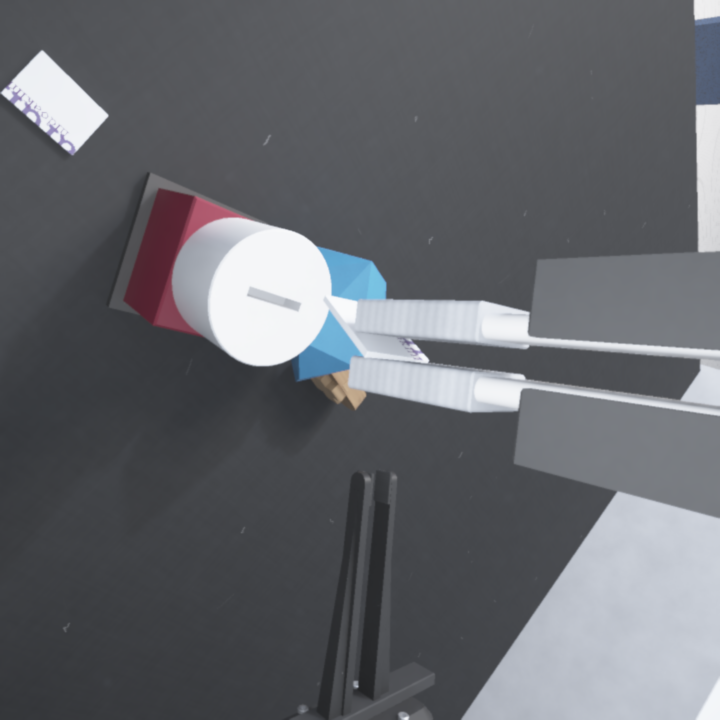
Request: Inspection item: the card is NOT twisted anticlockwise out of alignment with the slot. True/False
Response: False
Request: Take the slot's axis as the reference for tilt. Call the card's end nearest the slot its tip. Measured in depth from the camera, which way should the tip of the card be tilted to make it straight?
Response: Toward the camera
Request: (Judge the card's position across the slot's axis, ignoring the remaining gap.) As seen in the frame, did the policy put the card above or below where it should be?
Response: Above
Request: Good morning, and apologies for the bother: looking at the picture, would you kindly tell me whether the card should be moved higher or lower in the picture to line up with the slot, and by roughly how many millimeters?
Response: Lower, by 10.1 mm
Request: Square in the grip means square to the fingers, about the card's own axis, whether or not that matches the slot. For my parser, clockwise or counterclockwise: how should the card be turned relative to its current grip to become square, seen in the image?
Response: counterclockwise
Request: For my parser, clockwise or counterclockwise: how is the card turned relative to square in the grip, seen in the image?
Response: clockwise
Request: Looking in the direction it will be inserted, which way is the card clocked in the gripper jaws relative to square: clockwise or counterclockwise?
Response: Clockwise
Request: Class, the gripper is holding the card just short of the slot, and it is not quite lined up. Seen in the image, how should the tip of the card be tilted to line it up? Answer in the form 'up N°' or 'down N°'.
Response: down 19°
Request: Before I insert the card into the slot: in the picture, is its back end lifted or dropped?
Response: Dropped
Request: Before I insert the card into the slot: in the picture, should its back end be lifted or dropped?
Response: Lifted
